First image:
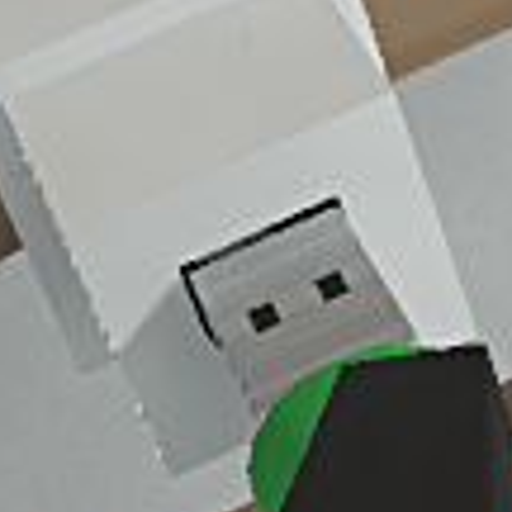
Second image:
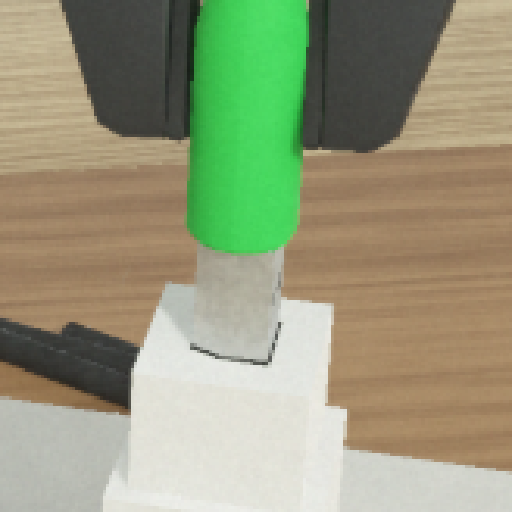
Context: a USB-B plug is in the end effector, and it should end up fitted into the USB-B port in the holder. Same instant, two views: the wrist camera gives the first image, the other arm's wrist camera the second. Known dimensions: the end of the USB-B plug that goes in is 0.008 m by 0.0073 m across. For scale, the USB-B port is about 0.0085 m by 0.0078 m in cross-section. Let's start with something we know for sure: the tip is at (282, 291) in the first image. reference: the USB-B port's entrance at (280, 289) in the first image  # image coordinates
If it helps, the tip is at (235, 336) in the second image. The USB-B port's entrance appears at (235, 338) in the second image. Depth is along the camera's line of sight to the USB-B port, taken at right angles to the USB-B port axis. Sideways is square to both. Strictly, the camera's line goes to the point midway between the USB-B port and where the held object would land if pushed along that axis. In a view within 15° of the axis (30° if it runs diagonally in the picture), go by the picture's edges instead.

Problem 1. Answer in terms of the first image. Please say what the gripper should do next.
It's lined up and straight, so slide it straight in.
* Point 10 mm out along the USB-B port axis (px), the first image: (347, 407)
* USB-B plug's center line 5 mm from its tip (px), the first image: (314, 348)
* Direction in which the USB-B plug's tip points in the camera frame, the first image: [-0.36, -0.49, 0.79]
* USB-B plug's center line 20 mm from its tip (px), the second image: (246, 149)
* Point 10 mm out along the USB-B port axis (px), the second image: (240, 246)
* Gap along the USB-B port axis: 0.2 mm
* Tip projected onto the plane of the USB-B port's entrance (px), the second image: (235, 338)
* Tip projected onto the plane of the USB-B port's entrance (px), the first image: (281, 289)
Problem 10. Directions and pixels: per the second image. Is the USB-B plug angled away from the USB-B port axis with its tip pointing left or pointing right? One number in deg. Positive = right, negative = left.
0
